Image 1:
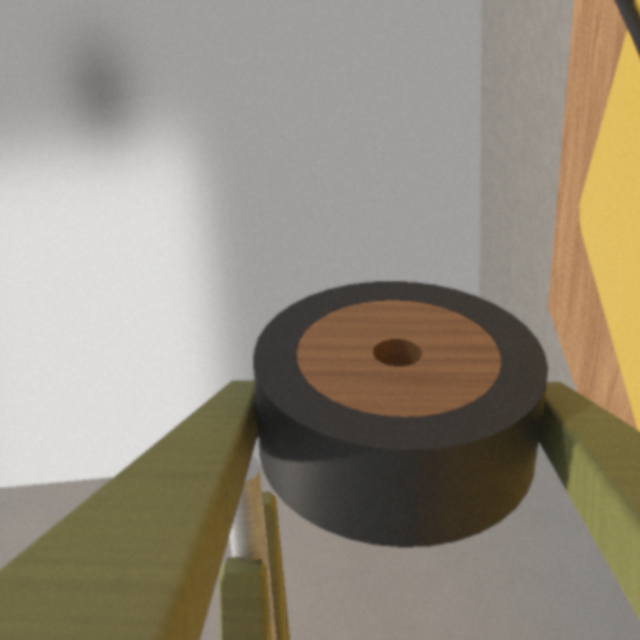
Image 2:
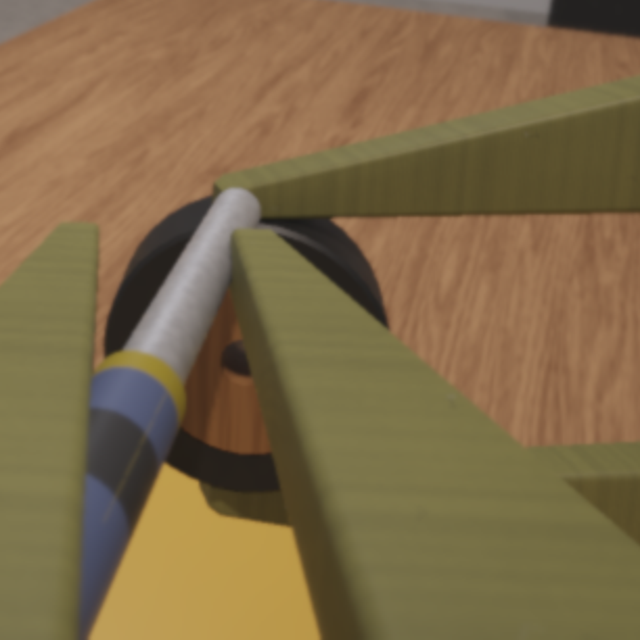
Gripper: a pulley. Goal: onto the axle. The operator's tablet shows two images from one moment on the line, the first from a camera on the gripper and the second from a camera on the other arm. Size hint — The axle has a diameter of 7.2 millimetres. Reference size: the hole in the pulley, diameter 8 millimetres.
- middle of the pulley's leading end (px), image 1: [394, 446]
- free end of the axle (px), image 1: [239, 467]
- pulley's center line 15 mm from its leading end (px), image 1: [396, 375]
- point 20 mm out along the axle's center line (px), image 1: [230, 386]
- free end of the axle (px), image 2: [237, 211]
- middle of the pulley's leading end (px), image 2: [245, 362]
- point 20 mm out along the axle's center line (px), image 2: [254, 178]
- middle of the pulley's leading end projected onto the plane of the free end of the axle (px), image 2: [238, 382]
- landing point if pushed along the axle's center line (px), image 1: [393, 475]

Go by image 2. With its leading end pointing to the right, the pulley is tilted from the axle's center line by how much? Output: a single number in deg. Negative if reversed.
6

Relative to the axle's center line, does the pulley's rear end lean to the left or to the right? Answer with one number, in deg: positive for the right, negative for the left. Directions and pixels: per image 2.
-6

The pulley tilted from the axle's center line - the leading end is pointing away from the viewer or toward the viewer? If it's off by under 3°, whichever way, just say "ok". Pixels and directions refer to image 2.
ok

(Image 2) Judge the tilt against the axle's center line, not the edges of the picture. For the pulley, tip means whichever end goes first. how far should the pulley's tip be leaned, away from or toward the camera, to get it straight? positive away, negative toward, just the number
+2°

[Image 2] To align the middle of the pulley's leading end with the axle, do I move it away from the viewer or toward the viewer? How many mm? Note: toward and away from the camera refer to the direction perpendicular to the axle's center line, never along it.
toward, 25.9 mm

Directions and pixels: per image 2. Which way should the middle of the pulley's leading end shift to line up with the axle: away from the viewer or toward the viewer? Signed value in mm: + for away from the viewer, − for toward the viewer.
-25.9

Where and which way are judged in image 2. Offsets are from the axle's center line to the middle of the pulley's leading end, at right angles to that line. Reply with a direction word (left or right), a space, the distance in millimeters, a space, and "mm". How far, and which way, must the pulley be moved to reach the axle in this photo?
left 10.2 mm

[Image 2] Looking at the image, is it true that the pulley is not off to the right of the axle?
No
